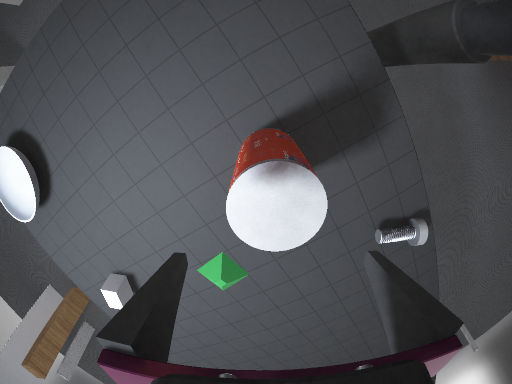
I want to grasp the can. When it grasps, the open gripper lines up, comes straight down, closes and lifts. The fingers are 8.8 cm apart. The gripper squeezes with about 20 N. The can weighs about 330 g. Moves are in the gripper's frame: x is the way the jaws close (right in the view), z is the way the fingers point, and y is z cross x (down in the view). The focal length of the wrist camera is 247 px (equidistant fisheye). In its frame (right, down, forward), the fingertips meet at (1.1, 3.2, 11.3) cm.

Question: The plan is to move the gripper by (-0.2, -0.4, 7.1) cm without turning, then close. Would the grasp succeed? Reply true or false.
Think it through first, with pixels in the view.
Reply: Open fingertips: (207, 191) and (328, 191)
Their height above the table: 10.0 cm
Way in: clear.
The fingers overlap it by 2.2 cm from their tips.
Width at the pads: 6.6 cm
Once gripped, the pads press on it head-on.
Weight: about 330 g
Center of mass: (272, 177), 0.4 cm horizontally from the middle of where it's gripped
The pads can hold that.
Answer: true

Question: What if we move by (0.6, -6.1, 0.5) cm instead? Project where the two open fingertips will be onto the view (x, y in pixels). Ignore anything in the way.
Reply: (186, 127) and (396, 132)

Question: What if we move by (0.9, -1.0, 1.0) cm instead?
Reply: (205, 231) and (376, 229)

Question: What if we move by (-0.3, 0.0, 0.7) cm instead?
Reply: (184, 249) and (355, 248)

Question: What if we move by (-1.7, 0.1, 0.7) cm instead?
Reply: (160, 249) and (330, 251)

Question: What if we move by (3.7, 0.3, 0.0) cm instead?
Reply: (263, 264) and (420, 254)

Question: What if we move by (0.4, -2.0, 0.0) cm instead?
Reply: (188, 224) and (380, 223)

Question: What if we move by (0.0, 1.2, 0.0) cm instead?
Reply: (190, 276) and (359, 274)

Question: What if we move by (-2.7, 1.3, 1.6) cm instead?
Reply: (154, 255) and (306, 259)
